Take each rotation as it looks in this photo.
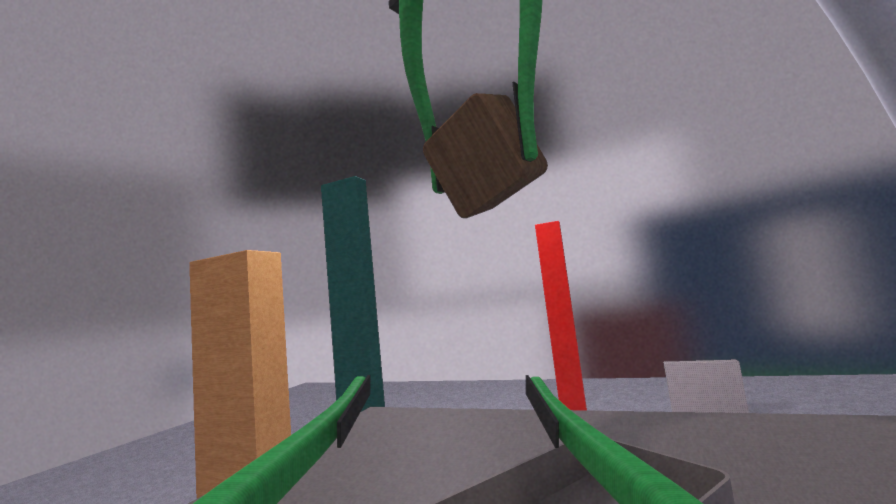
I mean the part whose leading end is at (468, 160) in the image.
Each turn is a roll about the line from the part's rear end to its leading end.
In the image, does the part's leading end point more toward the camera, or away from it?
Toward
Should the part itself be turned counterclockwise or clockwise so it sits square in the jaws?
Clockwise
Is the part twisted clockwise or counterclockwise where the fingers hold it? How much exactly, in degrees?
Counterclockwise, 15°
